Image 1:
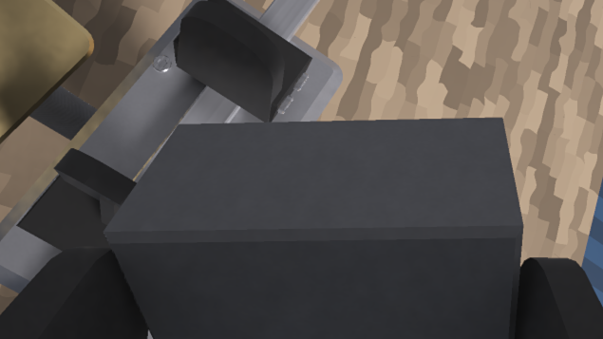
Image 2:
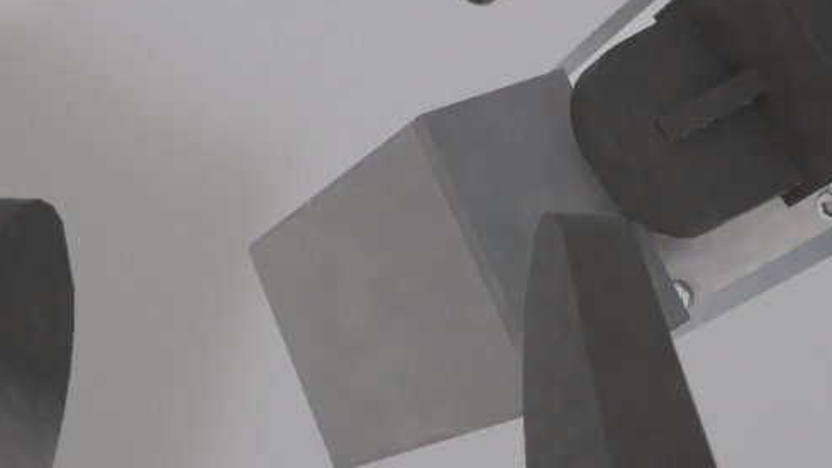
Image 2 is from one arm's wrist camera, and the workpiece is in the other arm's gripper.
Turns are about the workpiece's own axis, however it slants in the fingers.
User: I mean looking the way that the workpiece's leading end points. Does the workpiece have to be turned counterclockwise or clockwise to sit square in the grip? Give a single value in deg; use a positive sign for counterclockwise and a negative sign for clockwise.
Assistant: -6

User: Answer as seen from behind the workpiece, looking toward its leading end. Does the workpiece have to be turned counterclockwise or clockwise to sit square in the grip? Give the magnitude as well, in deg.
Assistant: 6 degrees clockwise

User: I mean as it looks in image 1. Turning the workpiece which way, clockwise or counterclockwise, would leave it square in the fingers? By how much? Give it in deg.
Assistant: 6 degrees clockwise

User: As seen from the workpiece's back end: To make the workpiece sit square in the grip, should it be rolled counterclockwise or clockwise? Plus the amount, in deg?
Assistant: 6 degrees clockwise
